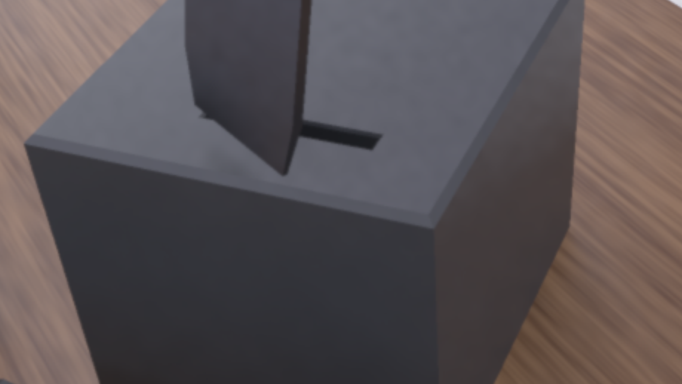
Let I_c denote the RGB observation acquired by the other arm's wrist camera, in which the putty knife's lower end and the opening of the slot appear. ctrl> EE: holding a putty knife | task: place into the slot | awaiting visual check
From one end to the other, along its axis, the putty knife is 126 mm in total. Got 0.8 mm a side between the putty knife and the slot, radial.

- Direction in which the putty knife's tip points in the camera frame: [-0.11, 0.73, 0.68]

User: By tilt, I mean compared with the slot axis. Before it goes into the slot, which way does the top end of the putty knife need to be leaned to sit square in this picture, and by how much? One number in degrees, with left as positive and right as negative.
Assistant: 10°

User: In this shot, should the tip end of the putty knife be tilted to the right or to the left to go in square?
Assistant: It should be tilted to the right.
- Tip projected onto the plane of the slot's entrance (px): [242, 159]

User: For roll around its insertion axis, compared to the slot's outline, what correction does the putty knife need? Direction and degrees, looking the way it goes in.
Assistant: Counterclockwise 29°

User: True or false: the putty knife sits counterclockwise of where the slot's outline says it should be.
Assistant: False.
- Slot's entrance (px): [289, 125]

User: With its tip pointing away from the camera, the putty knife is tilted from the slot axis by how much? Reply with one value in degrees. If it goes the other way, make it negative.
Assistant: -2
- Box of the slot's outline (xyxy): [202, 104, 379, 148]

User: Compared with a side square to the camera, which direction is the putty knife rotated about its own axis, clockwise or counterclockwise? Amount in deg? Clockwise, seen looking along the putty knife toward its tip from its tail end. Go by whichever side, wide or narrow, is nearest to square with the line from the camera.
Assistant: Counterclockwise, 36°
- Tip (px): [239, 138]

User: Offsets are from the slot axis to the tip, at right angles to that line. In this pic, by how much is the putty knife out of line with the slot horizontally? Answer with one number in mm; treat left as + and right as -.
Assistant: +6.9 mm

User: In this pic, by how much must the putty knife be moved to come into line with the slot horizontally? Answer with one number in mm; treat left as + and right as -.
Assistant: -6.9 mm

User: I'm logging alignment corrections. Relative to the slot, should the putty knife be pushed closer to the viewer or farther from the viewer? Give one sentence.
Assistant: It should be pushed farther from the viewer.

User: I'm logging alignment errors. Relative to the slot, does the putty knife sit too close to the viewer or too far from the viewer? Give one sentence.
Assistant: It sits too close to the viewer.
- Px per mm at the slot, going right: 7.2
